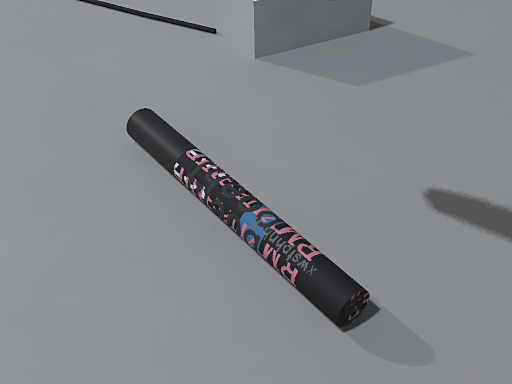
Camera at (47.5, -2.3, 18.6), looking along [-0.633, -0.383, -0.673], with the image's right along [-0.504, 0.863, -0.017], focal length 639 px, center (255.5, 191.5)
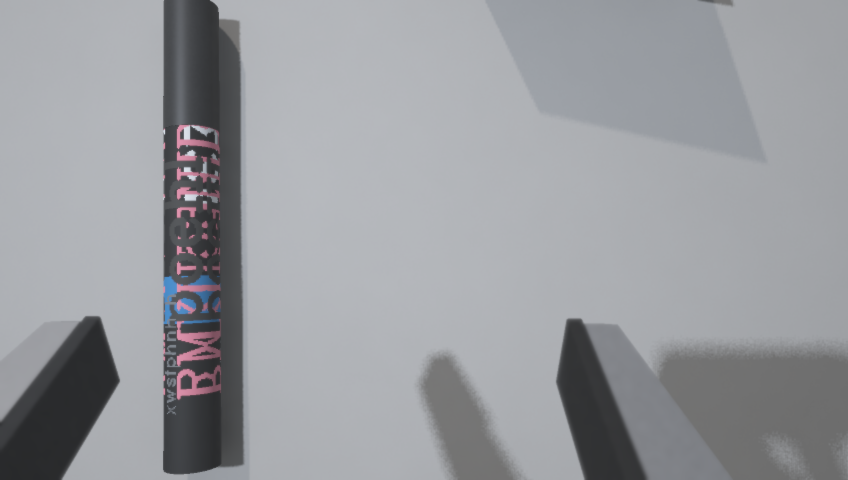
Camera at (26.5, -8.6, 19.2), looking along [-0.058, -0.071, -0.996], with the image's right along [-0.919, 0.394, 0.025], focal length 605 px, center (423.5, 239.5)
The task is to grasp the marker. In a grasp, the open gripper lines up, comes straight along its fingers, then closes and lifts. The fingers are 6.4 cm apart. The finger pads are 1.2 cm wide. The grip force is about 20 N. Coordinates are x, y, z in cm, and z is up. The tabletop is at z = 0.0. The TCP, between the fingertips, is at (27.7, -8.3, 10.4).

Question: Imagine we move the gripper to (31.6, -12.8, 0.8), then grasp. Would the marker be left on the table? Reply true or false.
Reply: false

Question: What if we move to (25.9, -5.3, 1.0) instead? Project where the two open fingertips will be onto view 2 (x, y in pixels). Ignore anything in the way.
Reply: (362, 389) and (577, 389)

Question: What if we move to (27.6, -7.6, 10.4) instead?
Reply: (141, 391) and (591, 392)

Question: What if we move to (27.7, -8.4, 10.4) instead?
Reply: (109, 340) and (556, 342)

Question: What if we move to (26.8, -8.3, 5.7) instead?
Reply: (257, 311) and (545, 313)
